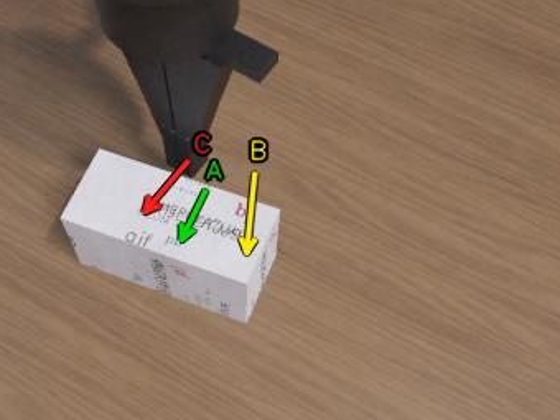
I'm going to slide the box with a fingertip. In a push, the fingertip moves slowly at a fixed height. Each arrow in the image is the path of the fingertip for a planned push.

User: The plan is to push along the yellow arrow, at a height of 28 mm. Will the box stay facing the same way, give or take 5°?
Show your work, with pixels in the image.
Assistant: The push goes from [254, 173] to [246, 252].
In the image, it goes mostly down.
The center of mass is at [174, 237]. Projected to the push's height, it's at [173, 233].
The push's line passes right of the center of mass.
Pushing down, right of the center of mass, turns it clockwise.
Answer: No
